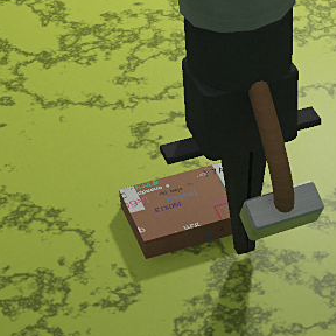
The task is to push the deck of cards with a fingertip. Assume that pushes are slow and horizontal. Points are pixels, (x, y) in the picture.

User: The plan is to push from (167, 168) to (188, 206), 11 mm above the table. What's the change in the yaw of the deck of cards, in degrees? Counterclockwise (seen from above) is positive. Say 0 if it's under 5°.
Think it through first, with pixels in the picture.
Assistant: In the picture, it goes mostly down.
The center of mass is at (187, 208).
The push's line passes through the center of mass.
Pushing down, through the center of mass, slides it with almost no turn.
Answer: 0
